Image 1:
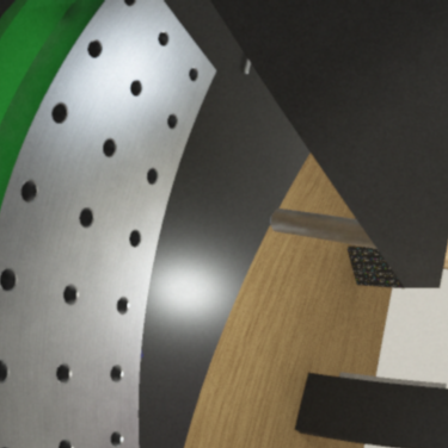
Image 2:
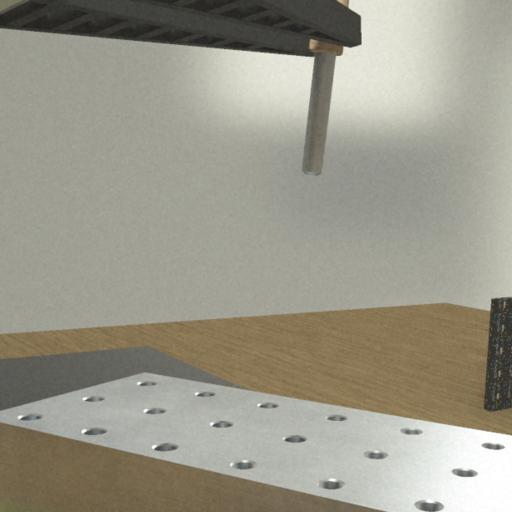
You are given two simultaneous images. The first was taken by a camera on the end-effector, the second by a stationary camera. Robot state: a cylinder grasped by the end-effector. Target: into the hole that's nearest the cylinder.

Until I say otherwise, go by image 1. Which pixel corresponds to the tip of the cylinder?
[274, 219]
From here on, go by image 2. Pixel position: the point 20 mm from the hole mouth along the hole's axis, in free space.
[296, 382]
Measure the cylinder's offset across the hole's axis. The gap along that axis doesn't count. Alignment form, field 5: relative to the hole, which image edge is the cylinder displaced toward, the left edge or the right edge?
Right edge
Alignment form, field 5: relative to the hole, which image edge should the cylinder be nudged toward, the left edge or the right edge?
Left edge
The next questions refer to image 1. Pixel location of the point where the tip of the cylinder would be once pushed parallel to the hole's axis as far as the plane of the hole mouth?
[98, 221]
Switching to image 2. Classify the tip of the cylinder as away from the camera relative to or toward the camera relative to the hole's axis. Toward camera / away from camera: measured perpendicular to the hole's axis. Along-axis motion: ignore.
away
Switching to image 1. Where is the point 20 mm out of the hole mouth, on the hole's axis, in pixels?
[113, 216]
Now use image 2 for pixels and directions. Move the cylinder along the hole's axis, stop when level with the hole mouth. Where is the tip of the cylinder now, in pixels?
[303, 433]
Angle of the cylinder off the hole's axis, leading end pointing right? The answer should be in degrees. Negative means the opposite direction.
-4.9
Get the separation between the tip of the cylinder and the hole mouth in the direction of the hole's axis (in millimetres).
89.5 mm
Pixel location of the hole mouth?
[295, 438]
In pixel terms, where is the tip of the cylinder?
[311, 174]
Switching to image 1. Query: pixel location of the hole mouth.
[86, 217]
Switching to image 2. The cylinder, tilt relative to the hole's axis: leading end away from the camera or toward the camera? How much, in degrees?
away, 5.3°
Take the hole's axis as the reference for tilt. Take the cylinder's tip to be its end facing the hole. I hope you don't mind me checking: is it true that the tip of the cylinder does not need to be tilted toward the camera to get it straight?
No
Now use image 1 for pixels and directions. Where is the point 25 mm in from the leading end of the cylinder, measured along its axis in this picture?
[352, 231]
